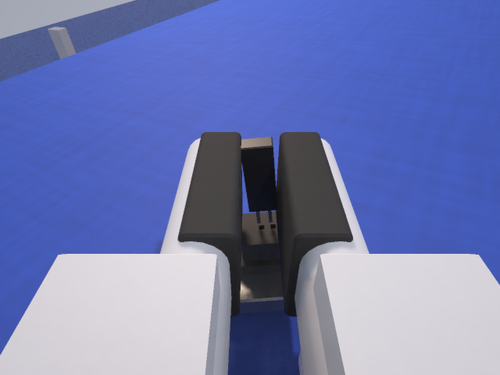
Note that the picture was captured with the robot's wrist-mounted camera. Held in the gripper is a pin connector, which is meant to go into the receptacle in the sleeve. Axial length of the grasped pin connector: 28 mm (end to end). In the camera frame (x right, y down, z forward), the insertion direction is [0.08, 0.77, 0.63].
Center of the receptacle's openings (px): [267, 226]
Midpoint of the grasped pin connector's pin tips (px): [264, 221]
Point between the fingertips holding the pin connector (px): [259, 173]
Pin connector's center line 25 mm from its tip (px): [257, 152]
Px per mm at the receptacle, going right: 3.3
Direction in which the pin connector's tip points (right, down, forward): [0.10, 0.76, 0.64]
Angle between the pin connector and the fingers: 89 degrees
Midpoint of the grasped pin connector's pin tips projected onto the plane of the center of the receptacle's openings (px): [265, 225]
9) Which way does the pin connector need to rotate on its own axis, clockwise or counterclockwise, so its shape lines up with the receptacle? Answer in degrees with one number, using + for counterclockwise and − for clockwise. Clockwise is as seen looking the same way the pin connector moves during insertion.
2
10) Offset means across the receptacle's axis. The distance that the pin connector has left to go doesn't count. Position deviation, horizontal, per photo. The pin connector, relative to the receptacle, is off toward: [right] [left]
Left
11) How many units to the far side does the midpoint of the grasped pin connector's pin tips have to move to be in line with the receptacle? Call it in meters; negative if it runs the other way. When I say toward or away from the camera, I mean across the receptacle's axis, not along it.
0.000
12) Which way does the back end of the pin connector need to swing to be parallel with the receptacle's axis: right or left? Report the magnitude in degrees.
Right, 2 degrees
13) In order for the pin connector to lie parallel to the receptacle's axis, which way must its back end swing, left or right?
Right
